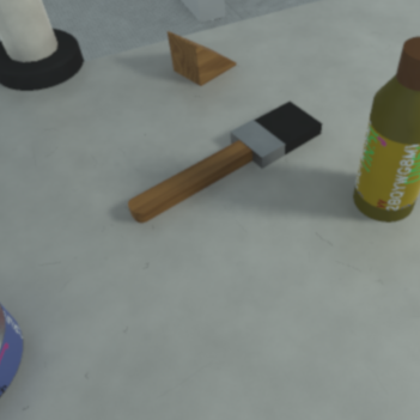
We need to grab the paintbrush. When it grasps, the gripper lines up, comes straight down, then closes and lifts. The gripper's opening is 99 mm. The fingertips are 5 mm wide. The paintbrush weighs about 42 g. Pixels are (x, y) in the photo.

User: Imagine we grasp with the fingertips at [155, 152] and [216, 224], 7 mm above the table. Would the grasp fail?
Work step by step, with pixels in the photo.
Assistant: Way in: clear.
The fingers overlap it by 5 mm from their tips.
Width at the pads: 18 mm
Once gripped, the pads press on it about 5° from head-on.
Weight: about 42 g
Center of mass: [243, 151], 63 mm horizontally from the middle of where it's gripped
The pads can hold that.
Answer: No.
